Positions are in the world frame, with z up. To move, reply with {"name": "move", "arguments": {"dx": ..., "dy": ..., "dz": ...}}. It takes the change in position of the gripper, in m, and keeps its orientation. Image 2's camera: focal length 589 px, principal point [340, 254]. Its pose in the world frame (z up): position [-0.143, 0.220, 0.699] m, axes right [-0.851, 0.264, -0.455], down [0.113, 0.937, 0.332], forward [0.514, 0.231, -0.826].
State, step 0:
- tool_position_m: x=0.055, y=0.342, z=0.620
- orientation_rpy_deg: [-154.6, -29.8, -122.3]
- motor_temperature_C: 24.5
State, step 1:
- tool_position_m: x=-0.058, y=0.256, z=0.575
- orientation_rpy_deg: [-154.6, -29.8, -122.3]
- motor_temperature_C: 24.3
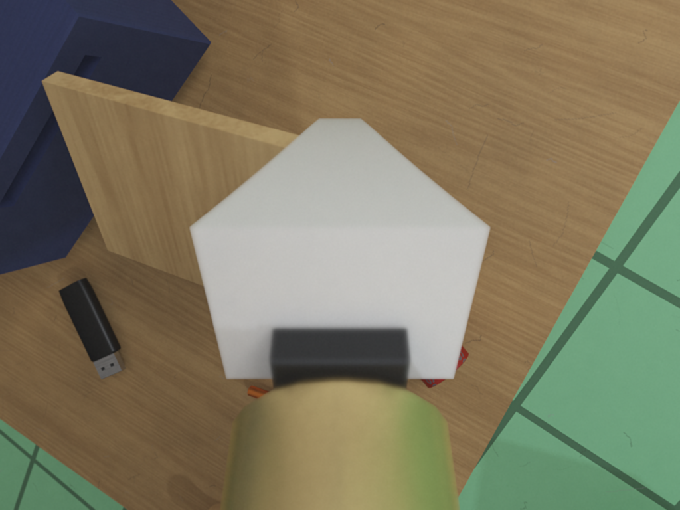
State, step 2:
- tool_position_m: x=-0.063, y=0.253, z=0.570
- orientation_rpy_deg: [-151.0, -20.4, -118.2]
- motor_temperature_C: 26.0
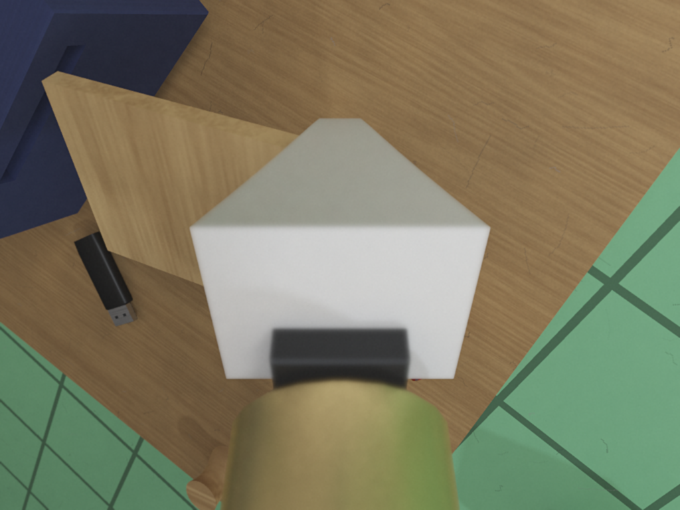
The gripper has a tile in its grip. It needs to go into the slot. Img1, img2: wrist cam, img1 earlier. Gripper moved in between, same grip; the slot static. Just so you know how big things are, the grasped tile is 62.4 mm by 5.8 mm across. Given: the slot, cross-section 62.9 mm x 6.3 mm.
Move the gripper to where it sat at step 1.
{"name": "move", "arguments": {"dx": 0.005, "dy": 0.003, "dz": 0.005}}
